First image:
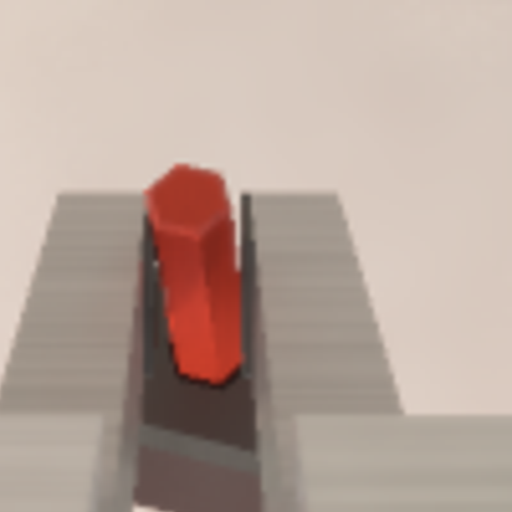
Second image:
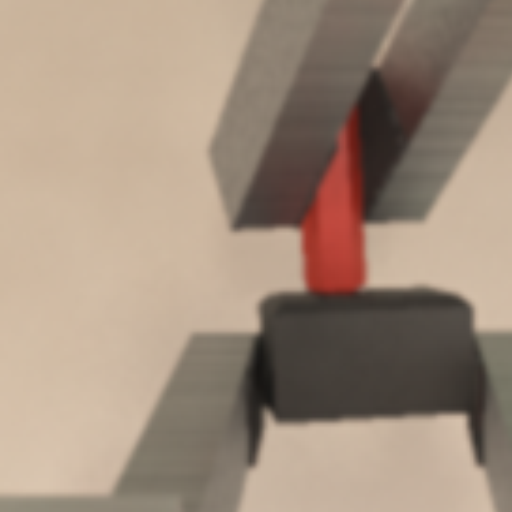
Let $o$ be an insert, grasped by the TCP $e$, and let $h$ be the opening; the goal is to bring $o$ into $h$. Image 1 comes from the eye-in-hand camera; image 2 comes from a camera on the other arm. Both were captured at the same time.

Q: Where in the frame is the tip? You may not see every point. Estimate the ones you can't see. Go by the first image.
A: x=210, y=350
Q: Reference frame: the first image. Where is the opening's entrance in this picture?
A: x=210, y=353
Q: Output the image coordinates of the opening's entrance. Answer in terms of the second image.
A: x=337, y=293
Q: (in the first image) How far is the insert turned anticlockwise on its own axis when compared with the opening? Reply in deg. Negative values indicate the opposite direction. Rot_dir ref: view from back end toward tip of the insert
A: 0
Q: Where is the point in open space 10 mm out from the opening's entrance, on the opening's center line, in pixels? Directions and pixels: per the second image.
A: x=334, y=227
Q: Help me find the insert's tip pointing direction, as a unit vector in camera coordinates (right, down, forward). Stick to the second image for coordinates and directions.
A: [0.06, 0.95, 0.30]
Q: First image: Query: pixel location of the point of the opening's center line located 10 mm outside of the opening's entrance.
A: x=212, y=305
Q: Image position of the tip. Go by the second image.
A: x=336, y=289
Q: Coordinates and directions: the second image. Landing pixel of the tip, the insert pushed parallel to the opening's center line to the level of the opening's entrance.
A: x=336, y=293
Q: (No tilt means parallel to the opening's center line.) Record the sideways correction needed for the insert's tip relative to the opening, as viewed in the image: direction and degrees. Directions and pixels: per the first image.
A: Left, 5°
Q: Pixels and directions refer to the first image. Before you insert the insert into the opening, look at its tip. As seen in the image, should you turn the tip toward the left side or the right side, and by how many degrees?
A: The left side, 5 degrees
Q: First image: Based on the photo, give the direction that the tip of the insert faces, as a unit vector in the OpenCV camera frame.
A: [0.04, 0.45, 0.89]
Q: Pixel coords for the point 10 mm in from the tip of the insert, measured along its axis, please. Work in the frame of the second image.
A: x=331, y=223
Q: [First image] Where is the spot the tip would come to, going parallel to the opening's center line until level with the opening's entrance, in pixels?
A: x=210, y=353
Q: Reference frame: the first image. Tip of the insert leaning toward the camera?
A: No
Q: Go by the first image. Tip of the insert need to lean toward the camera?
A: Yes
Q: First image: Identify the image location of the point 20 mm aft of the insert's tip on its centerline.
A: x=197, y=266
